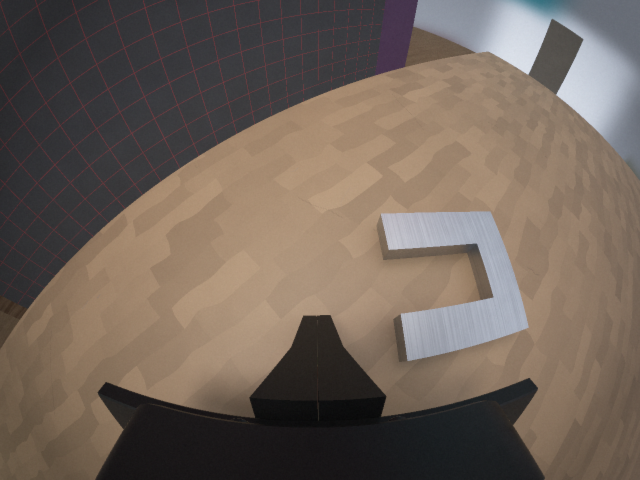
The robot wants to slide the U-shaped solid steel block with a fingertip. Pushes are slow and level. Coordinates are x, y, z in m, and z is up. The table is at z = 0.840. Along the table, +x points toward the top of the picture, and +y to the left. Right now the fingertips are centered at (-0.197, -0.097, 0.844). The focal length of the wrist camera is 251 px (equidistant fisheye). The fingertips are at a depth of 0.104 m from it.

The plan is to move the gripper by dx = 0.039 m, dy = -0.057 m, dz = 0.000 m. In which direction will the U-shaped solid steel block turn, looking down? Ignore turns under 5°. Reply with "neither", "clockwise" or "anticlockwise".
clockwise

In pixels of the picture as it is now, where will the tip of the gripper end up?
(427, 244)

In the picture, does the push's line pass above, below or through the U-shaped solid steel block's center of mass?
Above it
